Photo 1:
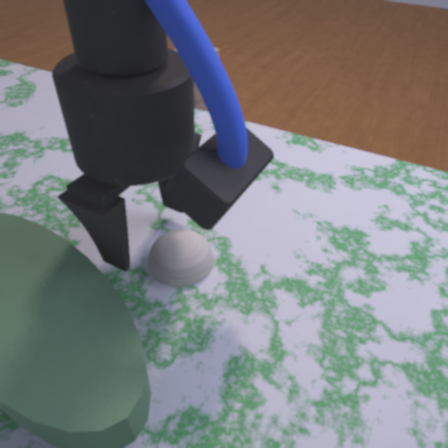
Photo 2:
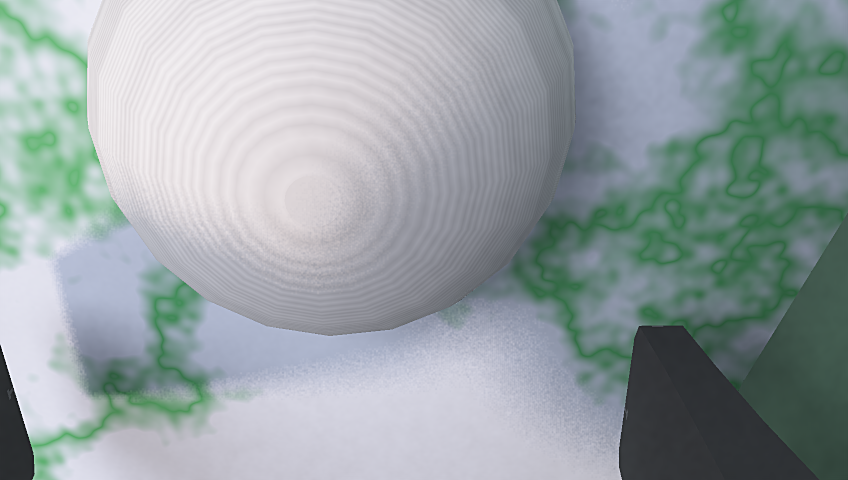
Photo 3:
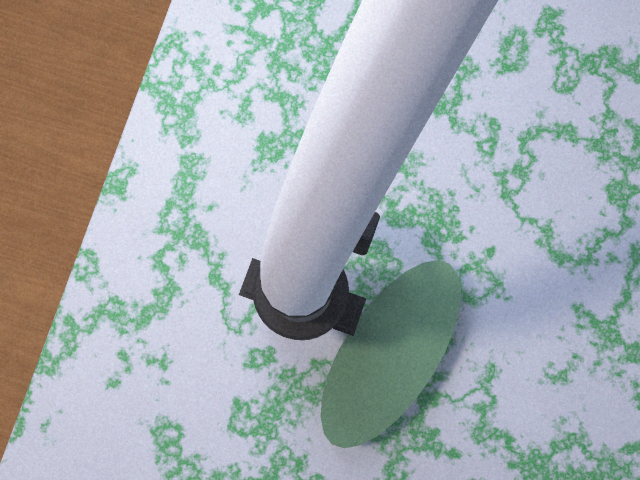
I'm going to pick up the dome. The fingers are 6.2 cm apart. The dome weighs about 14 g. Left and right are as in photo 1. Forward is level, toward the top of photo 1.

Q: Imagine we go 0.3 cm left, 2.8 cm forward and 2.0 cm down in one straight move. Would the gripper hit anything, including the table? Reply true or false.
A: true
